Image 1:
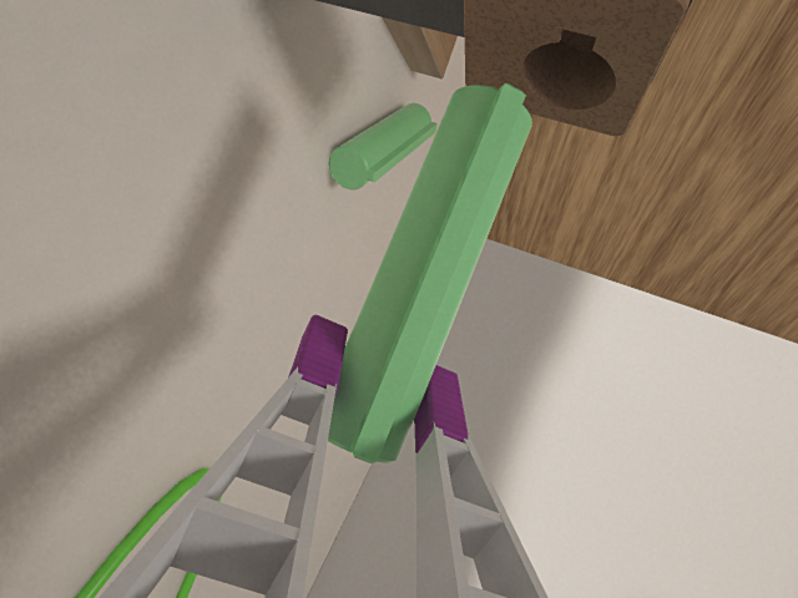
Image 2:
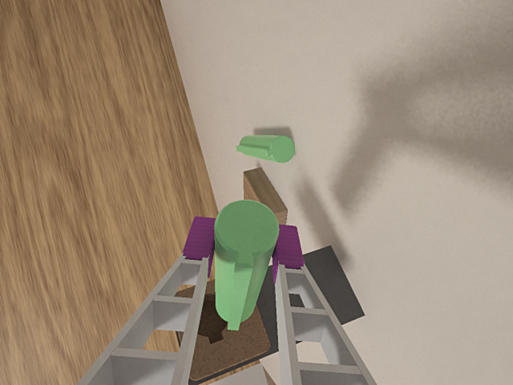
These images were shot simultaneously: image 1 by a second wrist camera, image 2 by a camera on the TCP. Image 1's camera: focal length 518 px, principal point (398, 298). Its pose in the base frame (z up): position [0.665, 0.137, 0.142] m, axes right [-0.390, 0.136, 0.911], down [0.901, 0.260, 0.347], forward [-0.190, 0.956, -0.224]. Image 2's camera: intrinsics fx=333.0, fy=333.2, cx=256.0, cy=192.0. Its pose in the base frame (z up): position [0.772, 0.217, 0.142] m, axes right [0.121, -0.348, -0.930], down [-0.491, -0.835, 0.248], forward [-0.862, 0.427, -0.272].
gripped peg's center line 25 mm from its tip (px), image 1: (453, 203)
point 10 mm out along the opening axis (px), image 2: (209, 311)
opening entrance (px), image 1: (567, 78)
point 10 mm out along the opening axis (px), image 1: (553, 112)
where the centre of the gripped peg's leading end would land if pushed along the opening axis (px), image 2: (233, 308)

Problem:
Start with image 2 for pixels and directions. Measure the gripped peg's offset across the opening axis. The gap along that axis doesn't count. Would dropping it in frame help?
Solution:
Yes

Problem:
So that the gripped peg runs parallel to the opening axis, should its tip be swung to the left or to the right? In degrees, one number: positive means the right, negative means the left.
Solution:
-1.4
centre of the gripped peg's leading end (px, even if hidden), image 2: (235, 303)

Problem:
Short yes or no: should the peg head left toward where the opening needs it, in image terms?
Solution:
Yes

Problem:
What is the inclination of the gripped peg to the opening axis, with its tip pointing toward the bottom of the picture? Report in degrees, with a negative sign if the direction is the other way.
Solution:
4.5
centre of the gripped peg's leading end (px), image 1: (492, 109)
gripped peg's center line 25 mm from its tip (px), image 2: (237, 287)
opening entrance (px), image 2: (209, 314)

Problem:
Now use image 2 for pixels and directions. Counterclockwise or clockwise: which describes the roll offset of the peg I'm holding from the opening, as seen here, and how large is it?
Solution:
Clockwise, 24.2°.

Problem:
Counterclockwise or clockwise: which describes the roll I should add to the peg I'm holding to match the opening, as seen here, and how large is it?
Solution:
Counterclockwise, 24.2°.
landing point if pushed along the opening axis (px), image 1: (513, 60)
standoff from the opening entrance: 0.0145 m

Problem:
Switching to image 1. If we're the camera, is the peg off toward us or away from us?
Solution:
away from us

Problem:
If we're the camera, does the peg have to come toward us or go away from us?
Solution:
toward us
